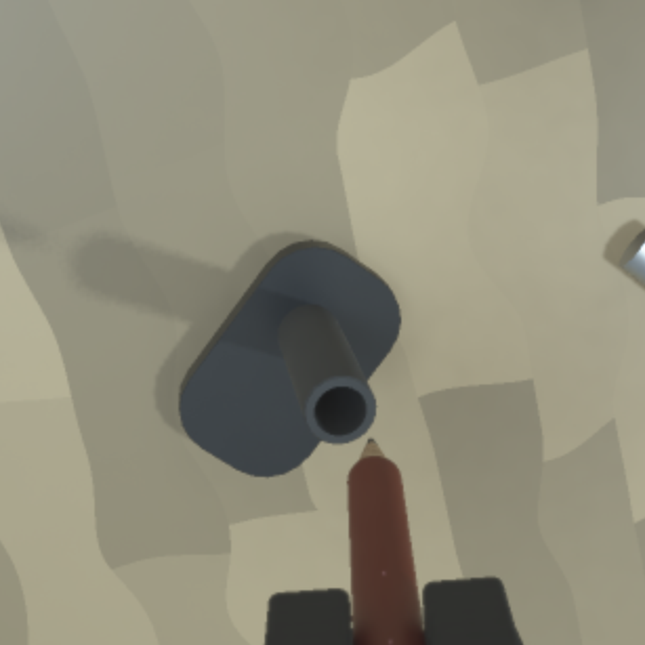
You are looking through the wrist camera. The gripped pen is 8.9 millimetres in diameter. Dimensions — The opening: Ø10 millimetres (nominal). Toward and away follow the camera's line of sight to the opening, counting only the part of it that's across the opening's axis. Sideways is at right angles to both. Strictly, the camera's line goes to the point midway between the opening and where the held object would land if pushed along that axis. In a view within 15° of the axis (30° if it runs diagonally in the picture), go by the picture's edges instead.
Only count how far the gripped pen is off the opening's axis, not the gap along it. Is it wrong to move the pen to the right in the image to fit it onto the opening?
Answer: Yes
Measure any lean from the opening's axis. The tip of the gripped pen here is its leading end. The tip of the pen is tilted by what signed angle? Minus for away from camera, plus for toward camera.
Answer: -5°
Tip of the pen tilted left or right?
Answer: Right
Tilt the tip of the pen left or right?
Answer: Left
